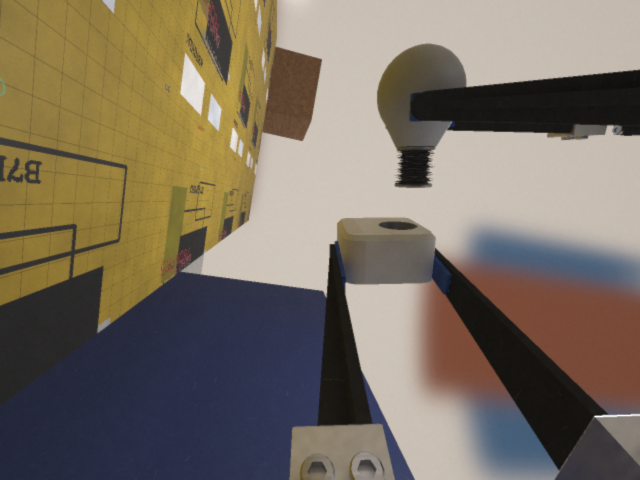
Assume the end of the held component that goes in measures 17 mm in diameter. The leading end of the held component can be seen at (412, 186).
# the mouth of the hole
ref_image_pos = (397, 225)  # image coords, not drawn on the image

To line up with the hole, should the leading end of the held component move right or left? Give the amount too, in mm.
Left, 6 mm
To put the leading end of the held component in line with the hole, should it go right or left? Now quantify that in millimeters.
Left, 6 mm
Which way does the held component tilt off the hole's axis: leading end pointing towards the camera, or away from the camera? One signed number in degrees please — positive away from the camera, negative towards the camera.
-1.2
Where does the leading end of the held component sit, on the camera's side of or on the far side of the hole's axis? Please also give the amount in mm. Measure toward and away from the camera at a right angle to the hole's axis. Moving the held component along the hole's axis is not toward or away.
0 mm
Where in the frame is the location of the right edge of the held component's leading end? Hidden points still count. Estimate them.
(431, 186)
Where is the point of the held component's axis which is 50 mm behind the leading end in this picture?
(421, 61)
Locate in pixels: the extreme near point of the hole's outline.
(396, 229)
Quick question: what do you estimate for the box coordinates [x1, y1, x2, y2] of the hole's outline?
[378, 221, 417, 229]
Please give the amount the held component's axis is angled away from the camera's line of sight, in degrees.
86.1 deg
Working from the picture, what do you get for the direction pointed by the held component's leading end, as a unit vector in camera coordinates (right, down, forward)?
[0.01, 0.97, 0.25]
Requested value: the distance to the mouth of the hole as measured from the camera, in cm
14.0 cm
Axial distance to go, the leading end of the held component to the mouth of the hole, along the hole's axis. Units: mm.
18 mm
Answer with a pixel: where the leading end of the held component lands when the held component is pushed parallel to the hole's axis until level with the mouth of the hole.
(409, 226)
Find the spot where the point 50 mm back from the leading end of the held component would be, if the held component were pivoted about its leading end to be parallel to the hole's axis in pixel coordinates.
(423, 60)
